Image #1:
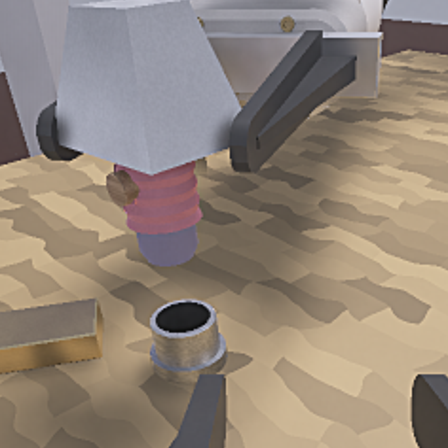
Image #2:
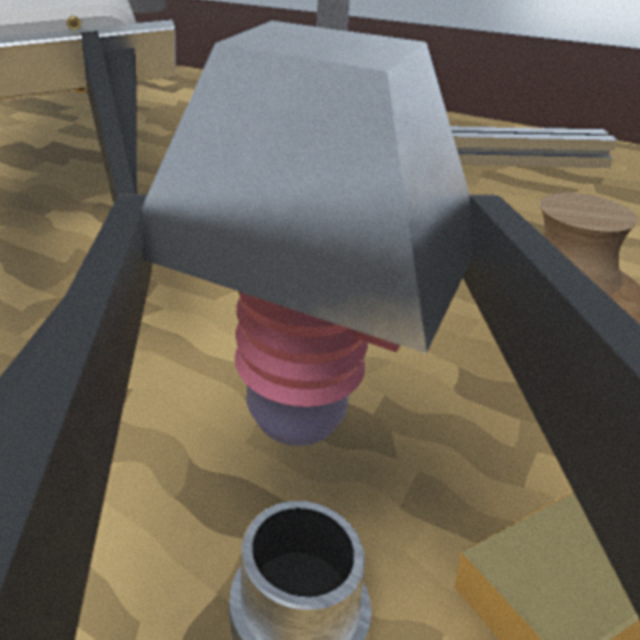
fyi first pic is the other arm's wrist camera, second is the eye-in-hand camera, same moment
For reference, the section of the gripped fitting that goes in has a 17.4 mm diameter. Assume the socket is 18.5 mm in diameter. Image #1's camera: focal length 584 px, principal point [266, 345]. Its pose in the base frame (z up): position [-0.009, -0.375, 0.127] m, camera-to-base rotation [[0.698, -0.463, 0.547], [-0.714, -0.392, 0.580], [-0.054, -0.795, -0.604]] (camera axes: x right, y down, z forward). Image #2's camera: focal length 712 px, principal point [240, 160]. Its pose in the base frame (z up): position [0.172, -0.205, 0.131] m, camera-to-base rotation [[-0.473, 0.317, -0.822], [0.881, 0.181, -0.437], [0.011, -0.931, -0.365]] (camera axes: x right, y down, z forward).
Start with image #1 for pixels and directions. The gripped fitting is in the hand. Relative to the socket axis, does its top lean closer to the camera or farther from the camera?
farther

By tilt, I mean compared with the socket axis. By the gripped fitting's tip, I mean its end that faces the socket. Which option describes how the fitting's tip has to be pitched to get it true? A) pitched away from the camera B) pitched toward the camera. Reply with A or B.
A

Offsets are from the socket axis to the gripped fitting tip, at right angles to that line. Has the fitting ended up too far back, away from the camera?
No
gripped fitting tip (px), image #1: [170, 255]
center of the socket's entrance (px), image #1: [182, 316]
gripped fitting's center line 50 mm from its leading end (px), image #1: [140, 75]
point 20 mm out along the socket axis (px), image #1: [174, 264]
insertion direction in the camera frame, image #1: [0.05, 0.80, 0.60]
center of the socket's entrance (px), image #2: [302, 549]
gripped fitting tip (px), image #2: [295, 415]
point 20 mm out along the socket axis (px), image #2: [308, 463]
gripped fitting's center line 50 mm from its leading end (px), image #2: [314, 149]
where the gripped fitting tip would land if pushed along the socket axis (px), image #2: [289, 526]
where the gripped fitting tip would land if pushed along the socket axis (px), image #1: [182, 325]

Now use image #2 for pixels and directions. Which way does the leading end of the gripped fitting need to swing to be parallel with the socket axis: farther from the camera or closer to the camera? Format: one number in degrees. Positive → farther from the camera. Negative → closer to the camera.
-2

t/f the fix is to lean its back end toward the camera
false
